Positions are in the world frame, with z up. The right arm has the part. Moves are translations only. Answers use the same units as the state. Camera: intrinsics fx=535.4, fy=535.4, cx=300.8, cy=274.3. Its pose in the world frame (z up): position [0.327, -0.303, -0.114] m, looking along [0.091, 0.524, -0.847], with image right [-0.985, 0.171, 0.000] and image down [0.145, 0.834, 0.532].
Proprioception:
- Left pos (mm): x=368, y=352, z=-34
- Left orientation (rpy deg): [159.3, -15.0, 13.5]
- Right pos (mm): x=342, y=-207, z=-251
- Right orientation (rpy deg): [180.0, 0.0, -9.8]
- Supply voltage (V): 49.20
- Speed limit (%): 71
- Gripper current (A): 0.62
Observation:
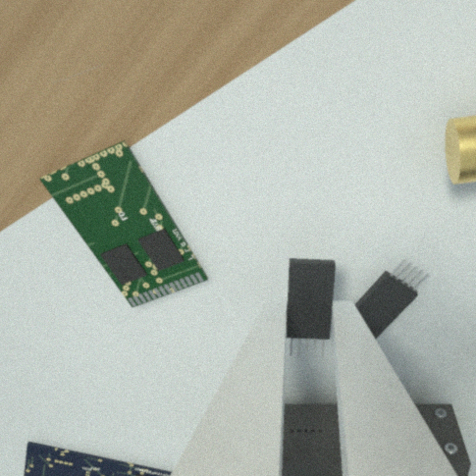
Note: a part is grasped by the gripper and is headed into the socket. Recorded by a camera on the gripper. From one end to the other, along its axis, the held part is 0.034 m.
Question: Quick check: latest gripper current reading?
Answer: 0.62 A
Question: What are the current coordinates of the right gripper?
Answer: x=342, y=-207, z=-251
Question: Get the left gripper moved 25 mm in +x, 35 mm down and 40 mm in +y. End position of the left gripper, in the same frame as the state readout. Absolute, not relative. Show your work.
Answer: Now at x=368, y=352, z=-34
Move by x=25, y=40, z=-35
x: 368 + 25 = 393
y: 352 + 40 = 392
z: -34 - 35 = -69
Answer: x=393, y=392, z=-69
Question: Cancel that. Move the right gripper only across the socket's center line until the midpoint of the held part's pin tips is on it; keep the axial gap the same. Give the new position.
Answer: x=342, y=-207, z=-250
